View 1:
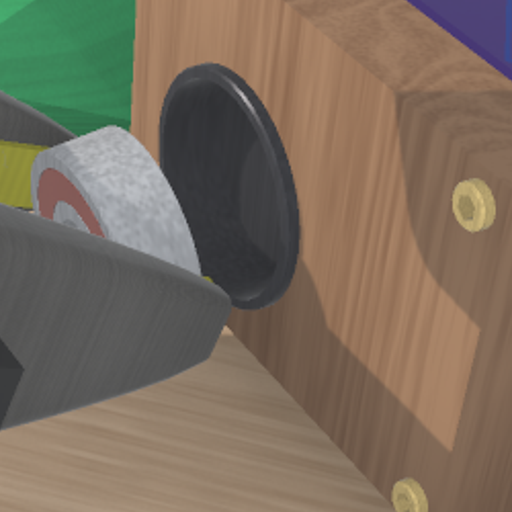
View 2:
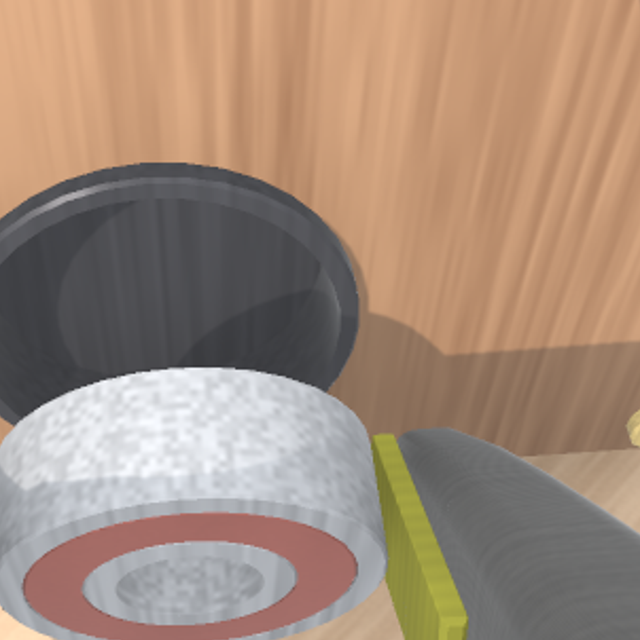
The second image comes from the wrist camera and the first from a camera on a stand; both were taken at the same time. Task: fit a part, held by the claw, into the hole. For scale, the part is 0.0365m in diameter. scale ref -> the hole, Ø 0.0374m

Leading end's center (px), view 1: (147, 232)
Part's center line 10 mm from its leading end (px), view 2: (188, 566)
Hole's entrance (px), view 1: (218, 191)
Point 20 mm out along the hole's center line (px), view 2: (167, 502)
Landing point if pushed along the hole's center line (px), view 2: (173, 363)
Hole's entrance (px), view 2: (157, 344)
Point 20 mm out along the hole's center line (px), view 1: (113, 220)
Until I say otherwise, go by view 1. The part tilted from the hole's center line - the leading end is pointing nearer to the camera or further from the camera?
Nearer
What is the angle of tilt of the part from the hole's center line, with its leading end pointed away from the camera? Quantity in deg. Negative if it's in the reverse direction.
-5.1
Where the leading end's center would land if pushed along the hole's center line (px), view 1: (222, 211)
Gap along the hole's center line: 14 mm
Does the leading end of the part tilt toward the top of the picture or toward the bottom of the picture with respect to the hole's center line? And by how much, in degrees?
Up, 6.0°
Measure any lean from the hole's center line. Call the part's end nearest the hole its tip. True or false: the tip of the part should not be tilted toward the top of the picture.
True
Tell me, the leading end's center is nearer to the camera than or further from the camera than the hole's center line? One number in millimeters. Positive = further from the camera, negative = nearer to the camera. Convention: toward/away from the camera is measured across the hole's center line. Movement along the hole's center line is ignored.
1
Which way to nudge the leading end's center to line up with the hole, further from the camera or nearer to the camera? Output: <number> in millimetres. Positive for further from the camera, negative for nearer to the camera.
-1
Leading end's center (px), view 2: (181, 473)
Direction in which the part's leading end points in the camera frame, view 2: [-0.05, -0.89, 0.45]
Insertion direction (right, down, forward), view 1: [0.86, -0.31, 0.42]
